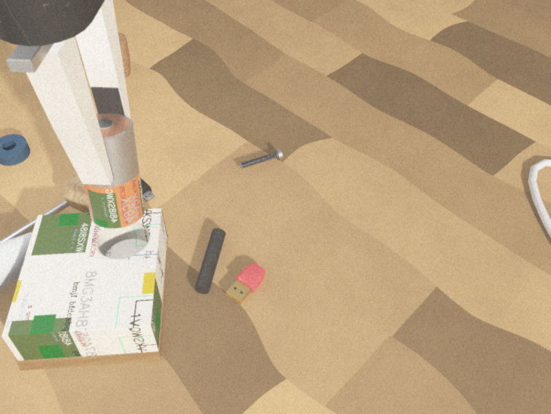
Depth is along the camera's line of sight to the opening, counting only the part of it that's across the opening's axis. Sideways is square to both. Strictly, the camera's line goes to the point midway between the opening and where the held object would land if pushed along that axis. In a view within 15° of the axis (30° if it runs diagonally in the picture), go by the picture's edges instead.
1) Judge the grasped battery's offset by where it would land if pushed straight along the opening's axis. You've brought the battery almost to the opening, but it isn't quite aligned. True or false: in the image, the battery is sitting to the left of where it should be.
False
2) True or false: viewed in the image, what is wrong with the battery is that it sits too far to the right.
True
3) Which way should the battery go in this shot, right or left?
It should go left.
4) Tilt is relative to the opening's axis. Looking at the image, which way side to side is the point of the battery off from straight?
Left
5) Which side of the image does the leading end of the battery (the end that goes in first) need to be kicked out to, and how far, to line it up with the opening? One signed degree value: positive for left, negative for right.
-6°
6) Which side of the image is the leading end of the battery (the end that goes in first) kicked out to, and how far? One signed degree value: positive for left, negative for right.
6°
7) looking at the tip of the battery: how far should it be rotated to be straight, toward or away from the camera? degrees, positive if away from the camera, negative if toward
+10°
